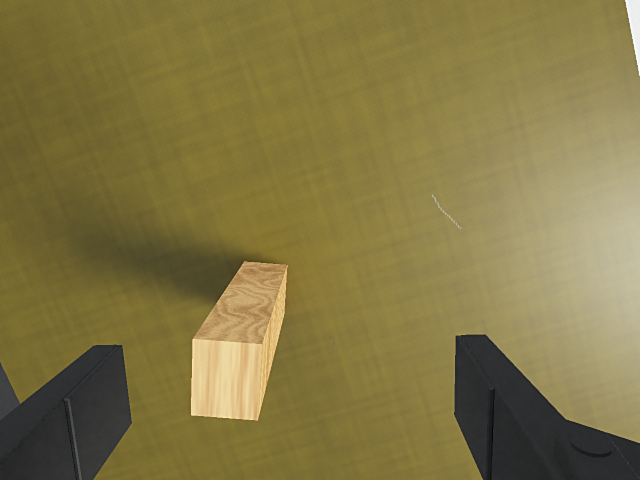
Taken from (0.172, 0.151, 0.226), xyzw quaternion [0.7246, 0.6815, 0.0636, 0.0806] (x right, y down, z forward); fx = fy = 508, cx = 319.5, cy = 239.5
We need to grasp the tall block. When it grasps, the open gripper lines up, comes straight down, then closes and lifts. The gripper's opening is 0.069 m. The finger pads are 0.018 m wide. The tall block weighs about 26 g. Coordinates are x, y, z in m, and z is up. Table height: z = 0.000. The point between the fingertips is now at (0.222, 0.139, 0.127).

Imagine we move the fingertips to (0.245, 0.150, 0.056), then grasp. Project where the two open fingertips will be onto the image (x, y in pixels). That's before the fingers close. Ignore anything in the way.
(244, 345) and (438, 339)

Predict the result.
A finger hits the tall block on the way in.

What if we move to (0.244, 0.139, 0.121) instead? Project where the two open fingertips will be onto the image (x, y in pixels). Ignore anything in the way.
(151, 458) and (448, 451)

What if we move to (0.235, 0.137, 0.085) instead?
(180, 356) and (411, 350)
